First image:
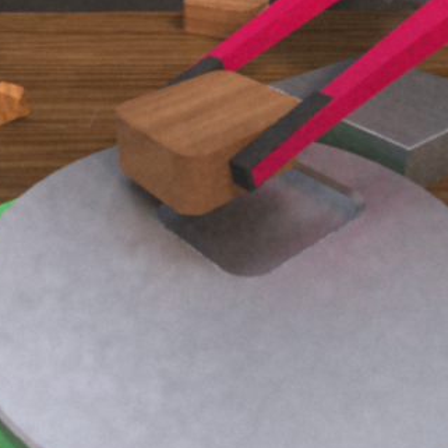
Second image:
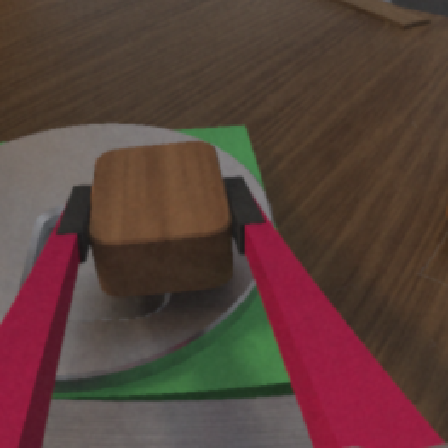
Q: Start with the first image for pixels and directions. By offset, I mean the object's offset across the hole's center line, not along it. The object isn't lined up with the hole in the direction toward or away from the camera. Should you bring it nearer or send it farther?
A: Nearer
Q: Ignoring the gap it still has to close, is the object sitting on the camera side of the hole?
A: No
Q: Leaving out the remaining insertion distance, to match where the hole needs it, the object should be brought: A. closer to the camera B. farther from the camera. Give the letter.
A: A
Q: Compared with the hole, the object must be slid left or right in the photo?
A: Right
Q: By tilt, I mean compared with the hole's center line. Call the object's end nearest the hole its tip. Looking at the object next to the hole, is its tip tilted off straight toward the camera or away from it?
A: Its tip is tilted off away from the camera.
